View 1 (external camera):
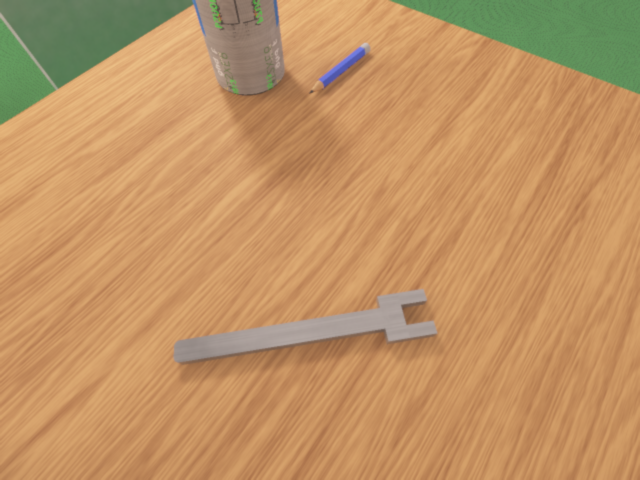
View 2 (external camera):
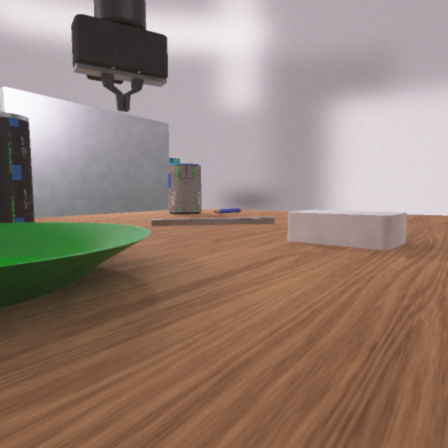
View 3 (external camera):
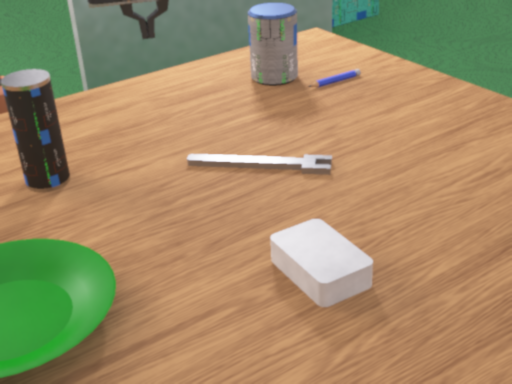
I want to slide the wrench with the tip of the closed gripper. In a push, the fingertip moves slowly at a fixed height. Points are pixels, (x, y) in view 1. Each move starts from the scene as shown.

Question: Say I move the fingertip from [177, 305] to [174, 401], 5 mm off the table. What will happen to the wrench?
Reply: It slides, and turns counterclockwise by about 20° (seen from above).

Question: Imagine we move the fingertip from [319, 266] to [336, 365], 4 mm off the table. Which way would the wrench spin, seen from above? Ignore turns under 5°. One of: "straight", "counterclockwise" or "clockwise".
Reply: clockwise

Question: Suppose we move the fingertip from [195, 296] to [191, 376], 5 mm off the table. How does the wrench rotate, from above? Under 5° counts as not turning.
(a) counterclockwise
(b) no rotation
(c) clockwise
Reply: a
